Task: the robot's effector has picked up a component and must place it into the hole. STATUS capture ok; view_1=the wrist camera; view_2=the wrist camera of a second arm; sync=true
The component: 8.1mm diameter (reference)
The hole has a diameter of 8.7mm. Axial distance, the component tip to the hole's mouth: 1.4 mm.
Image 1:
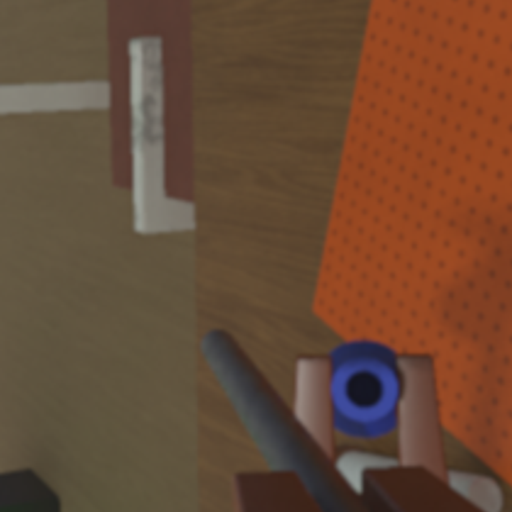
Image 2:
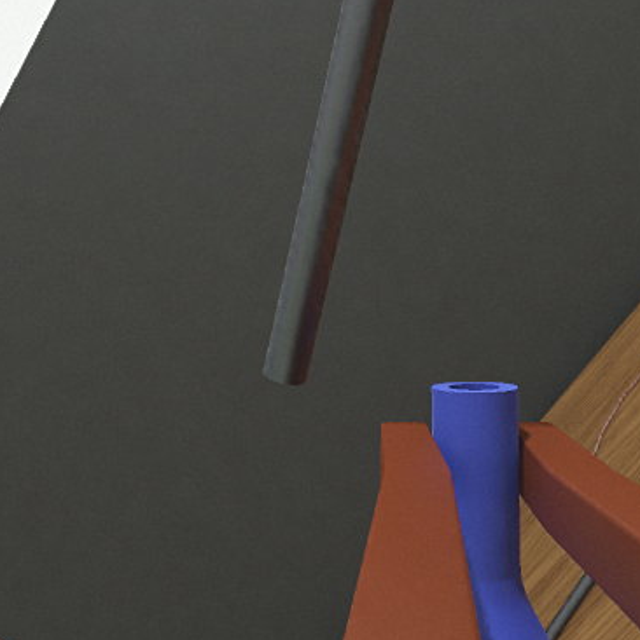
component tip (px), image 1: [218, 346]
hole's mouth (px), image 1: [364, 389]
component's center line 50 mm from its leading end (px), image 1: [251, 393]
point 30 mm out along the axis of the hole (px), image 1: [364, 389]
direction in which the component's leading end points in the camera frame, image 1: [0.01, -0.13, 0.99]
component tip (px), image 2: [284, 376]
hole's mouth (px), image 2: [474, 386]
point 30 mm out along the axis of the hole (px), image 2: [471, 210]
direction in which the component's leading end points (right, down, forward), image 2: [-0.21, 0.95, 0.25]
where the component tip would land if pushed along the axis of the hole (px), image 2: [284, 383]
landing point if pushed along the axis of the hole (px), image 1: [219, 346]
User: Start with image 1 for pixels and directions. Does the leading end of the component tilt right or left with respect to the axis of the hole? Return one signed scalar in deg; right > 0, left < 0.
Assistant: -14
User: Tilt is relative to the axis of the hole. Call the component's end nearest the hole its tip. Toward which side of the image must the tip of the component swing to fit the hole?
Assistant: Right
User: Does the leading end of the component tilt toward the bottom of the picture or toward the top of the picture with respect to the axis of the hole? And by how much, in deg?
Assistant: up, 12°
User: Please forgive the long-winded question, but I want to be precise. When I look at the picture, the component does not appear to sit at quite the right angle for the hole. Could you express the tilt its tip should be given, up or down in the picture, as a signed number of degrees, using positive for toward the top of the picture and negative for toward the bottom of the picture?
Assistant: -12°
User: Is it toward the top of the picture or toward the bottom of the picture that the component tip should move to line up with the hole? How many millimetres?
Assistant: down, 10.0 mm
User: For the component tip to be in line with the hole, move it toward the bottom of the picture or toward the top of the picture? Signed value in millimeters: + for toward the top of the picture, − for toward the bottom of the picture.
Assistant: -10.0
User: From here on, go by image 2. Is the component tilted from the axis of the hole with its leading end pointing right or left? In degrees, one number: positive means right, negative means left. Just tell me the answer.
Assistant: -15
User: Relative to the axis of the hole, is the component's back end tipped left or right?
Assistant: right
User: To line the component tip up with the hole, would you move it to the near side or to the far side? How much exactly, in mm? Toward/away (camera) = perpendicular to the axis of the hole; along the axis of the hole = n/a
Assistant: near side, 7.3 mm
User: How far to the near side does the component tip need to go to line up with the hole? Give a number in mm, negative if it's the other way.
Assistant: 7.3
